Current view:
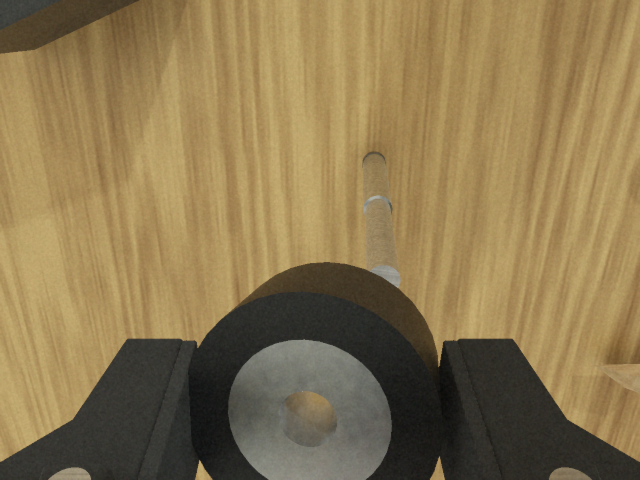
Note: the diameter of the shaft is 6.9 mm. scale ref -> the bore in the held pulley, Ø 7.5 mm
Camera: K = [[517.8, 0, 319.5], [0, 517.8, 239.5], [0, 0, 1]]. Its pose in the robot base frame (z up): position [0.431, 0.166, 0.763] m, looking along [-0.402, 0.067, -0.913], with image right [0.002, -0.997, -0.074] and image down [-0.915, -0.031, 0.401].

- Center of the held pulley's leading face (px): (330, 363)
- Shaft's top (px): (383, 280)
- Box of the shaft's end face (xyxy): [366, 265, 400, 294]
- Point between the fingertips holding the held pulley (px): (320, 379)
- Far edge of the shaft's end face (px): (383, 294)
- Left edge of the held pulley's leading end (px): (231, 356)
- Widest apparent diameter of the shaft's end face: 34 px
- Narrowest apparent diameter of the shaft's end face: 30 px
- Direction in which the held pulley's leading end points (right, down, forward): [0.19, -0.18, 0.97]
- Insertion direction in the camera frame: [0.07, -0.40, 0.91]
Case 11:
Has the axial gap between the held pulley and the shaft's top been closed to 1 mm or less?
No
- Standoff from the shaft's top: 28.2 mm
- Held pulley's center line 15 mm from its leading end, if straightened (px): (324, 435)
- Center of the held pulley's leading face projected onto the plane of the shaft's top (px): (338, 278)
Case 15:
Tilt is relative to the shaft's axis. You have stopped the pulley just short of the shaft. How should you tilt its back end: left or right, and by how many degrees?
Right, 6.6°
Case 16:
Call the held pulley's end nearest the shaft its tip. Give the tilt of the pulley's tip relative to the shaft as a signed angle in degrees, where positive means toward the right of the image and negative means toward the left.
+6.6°
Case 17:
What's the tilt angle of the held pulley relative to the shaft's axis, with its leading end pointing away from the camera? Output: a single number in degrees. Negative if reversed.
13.5
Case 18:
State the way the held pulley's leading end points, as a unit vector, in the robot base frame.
[-0.23, -0.12, -0.97]
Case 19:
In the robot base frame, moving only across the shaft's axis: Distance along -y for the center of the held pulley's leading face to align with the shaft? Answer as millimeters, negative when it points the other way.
9.2
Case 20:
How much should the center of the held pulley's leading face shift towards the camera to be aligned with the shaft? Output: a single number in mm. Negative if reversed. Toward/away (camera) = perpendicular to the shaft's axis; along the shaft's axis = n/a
-0.3
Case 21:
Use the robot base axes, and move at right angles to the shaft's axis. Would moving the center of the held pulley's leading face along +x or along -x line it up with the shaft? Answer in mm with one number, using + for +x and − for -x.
0.0
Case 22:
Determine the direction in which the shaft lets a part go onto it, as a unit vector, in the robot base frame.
[0.00, 0.00, -1.00]
